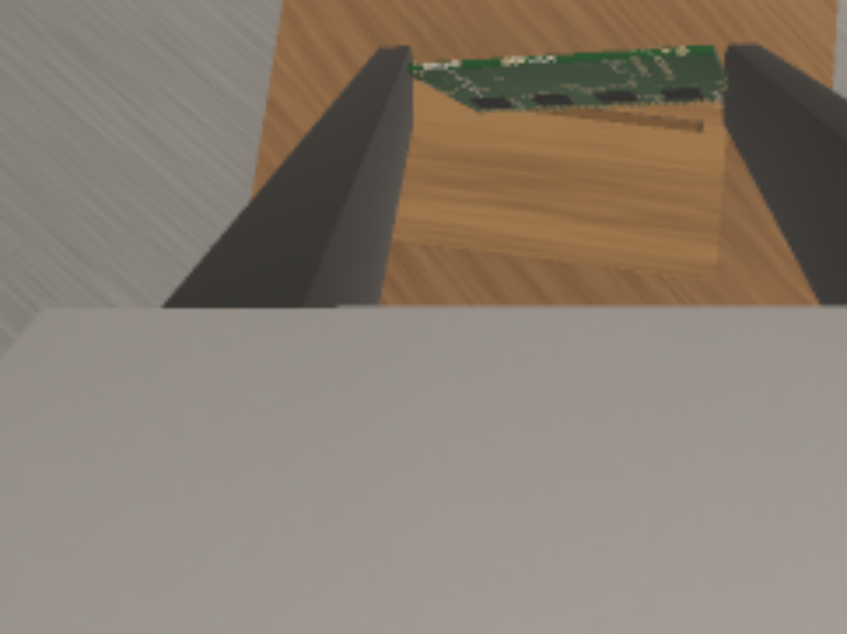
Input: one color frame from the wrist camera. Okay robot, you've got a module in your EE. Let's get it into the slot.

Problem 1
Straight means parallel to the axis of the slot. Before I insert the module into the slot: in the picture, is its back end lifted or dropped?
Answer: Lifted

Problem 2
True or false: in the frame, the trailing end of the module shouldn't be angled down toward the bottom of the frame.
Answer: False

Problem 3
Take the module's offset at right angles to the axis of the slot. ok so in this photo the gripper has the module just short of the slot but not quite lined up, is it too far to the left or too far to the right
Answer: too far to the left

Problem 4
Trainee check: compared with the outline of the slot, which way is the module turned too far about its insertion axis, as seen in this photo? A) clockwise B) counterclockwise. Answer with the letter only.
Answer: B

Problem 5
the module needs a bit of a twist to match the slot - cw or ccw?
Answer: cw

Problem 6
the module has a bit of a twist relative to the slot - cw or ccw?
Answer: ccw

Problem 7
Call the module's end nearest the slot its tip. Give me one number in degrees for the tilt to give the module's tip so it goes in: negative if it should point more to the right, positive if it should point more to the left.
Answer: +18°

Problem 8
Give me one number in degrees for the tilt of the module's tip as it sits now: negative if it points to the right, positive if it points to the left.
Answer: -18°

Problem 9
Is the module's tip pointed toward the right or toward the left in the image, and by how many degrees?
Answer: Toward the right, 18°
